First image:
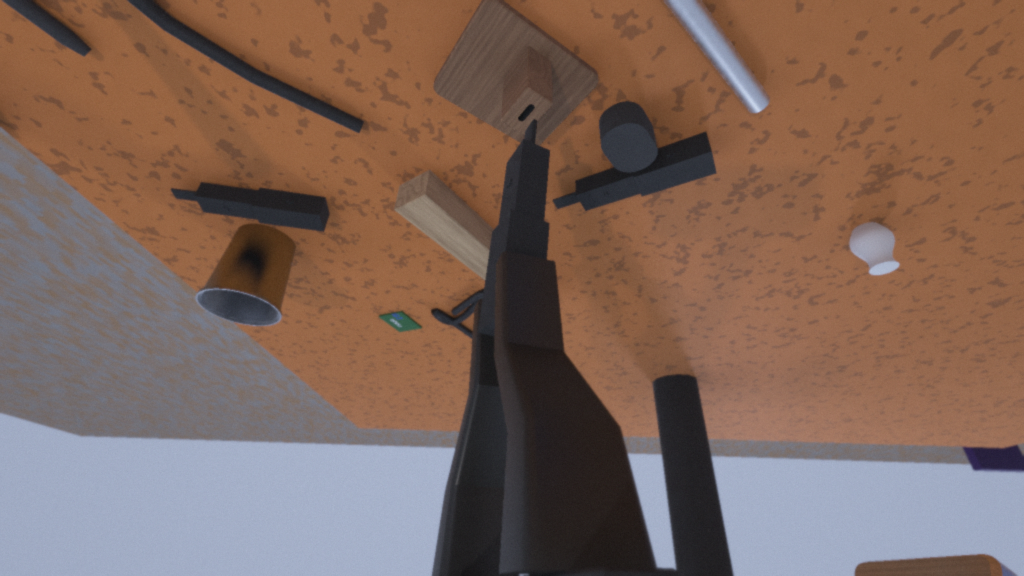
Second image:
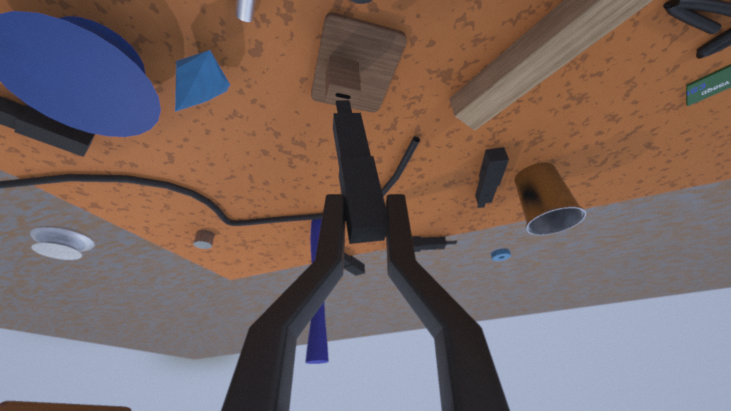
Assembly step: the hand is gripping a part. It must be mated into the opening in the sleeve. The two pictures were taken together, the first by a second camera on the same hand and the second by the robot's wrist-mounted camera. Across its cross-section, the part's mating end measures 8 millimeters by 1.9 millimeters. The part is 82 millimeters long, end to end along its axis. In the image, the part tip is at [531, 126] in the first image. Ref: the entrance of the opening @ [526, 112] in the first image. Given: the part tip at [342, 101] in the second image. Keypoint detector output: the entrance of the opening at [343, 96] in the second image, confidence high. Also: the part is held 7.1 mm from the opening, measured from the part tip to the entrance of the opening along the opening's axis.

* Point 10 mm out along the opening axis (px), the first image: [525, 130]
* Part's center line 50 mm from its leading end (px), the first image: [518, 238]
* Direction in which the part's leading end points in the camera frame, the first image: [0.10, -0.89, 0.44]
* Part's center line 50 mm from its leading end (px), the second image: [356, 173]
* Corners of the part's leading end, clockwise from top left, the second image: [335, 100], [349, 99], [349, 102], [335, 102]
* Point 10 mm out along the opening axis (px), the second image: [343, 107]
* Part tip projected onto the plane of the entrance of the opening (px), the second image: [342, 93]
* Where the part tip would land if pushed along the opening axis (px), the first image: [531, 113]
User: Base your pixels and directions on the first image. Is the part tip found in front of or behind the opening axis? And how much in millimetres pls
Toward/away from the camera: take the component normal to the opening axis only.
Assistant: Behind, 0.4 mm
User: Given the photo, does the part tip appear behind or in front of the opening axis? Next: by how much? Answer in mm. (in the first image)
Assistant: Behind, 0.4 mm
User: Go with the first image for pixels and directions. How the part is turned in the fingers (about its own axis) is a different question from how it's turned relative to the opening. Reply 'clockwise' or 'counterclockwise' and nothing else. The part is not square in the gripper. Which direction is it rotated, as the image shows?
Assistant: clockwise
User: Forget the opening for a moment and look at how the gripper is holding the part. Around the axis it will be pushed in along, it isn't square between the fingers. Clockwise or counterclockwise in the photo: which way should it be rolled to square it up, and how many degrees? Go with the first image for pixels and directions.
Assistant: counterclockwise, 7.2 degrees
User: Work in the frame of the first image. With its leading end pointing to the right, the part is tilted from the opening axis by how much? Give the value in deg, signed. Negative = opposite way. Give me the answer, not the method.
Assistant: 3.9
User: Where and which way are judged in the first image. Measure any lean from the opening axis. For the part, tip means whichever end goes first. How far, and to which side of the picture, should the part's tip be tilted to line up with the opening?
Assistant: 3.9° to the left
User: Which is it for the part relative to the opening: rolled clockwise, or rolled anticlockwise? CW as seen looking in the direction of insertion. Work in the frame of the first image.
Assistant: Anticlockwise
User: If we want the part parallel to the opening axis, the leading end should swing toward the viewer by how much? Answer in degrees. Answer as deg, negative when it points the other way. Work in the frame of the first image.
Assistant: -5.5
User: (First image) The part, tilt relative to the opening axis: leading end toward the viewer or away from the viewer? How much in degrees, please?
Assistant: Toward, 5.5°
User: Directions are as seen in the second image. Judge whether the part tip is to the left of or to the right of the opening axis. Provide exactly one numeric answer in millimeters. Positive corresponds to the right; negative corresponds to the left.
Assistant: -0.3
